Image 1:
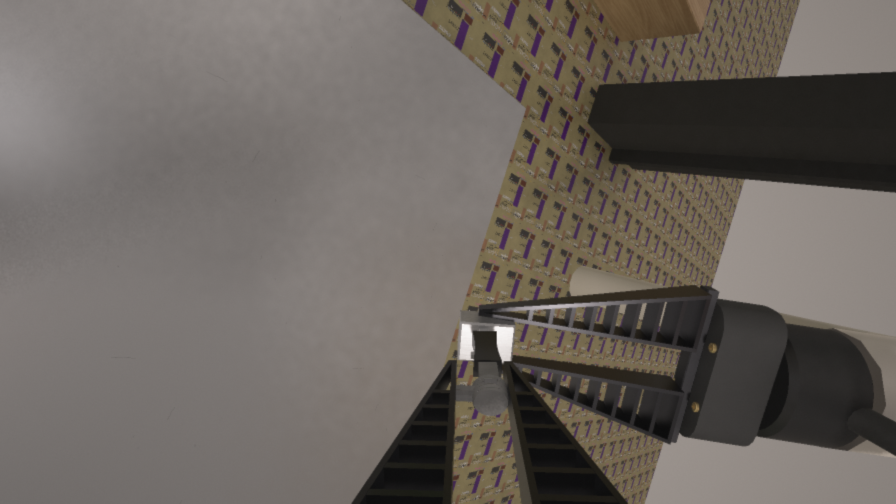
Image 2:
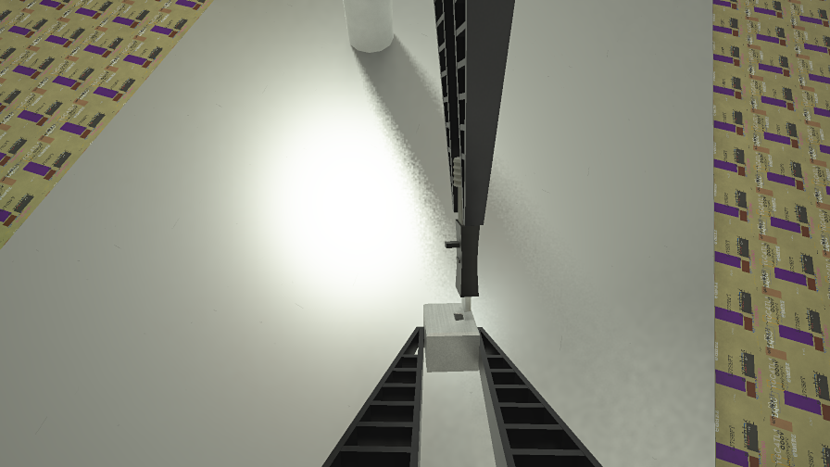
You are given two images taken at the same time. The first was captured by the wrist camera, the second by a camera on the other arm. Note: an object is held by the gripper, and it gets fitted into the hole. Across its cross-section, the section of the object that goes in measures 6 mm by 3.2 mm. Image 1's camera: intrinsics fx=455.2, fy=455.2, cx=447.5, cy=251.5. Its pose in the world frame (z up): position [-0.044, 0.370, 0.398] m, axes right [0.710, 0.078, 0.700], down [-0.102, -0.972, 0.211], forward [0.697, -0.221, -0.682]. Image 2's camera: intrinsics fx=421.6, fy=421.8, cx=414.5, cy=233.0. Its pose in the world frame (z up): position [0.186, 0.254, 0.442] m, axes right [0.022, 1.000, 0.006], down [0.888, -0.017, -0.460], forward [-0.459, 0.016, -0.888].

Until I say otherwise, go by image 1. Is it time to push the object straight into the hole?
No. Roll the object 4 degrees clockwise, as seen from its back end. Shift the object 1 mm right and 4 mm away from the camera. Then guide it straight in.
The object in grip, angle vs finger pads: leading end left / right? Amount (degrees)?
0 degrees
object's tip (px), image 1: (483, 331)
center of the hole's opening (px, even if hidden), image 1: (486, 336)
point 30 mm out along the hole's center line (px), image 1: (490, 362)
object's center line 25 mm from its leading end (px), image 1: (485, 352)
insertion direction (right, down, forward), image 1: [0.02, -0.22, 0.98]
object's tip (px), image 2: (466, 309)
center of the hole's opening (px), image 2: (459, 316)
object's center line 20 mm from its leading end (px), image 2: (466, 267)
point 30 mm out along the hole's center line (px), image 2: (460, 253)
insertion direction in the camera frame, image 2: [0.01, 0.96, 0.29]
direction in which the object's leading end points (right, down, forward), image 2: [0.03, 0.96, 0.28]
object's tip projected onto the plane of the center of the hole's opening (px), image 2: (466, 314)
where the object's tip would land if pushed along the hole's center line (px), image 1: (483, 329)
